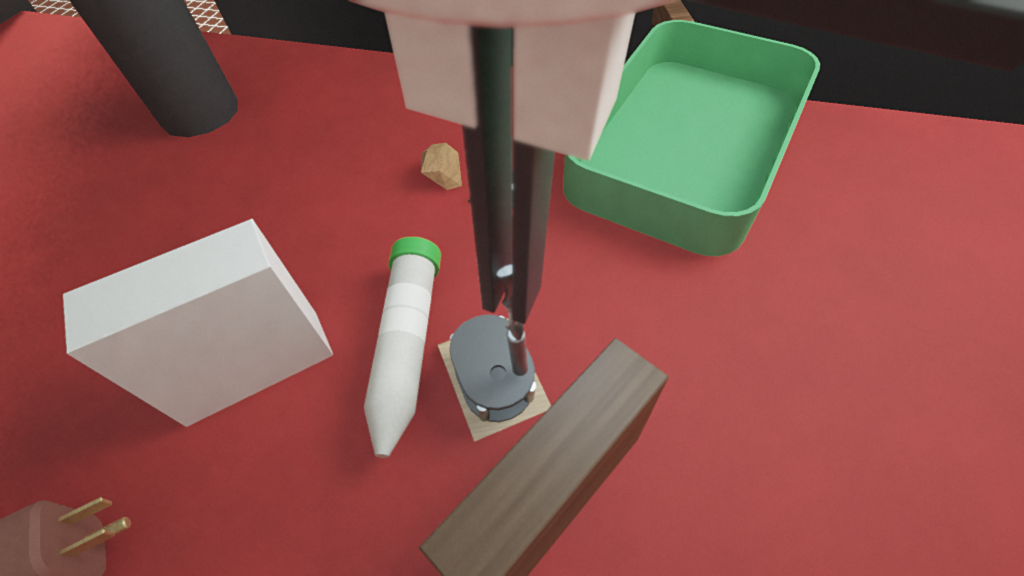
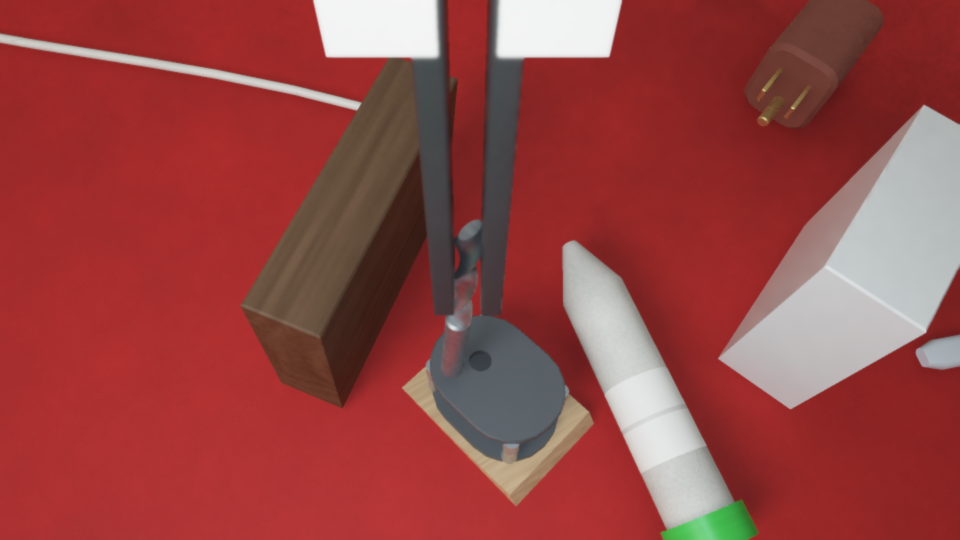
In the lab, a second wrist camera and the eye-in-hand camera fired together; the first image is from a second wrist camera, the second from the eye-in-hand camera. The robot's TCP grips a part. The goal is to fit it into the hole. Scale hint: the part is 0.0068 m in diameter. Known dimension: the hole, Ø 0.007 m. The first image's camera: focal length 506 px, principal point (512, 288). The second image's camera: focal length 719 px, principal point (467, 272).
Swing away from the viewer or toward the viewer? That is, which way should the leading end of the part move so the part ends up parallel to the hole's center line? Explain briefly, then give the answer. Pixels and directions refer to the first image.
Leading end at (520, 369)
50 mm back along its center line: (513, 313)
If it were straight, that would be at (522, 316)
The difference has a component of 3.9 px away from the viewer
At about 2.62 px/mm, that's 3.9 / 2.62 = 1.5 mm
Its tail end leans asin(1.5 / 50) = 2° that way, so its leading end points toward the viewer
=> away
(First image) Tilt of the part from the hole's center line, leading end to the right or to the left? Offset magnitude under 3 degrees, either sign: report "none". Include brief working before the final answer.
Leading end at (520, 369)
50 mm back along its center line: (513, 313)
If it were straight, that would be at (522, 316)
The difference has a component of 9.0 px to the left
At about 2.93 px/mm, that's 9.0 / 2.93 = 3.1 mm
Its tail end leans asin(3.1 / 50) = 4° that way, so its leading end points to the right
=> right
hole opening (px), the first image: (498, 372)
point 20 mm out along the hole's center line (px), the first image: (496, 355)
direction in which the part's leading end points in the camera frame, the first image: [0.06, 0.52, 0.85]
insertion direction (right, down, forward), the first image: [0.00, 0.50, 0.87]
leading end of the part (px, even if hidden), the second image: (452, 368)
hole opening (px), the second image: (480, 360)
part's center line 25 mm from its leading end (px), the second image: (456, 333)
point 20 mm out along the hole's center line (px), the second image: (481, 333)
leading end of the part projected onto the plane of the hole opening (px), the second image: (452, 372)
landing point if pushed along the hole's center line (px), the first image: (520, 371)
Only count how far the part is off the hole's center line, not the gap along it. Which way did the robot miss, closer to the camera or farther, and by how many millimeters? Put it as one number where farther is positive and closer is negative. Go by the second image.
-3.9 mm
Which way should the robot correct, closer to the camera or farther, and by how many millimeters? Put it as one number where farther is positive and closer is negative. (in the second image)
+3.9 mm
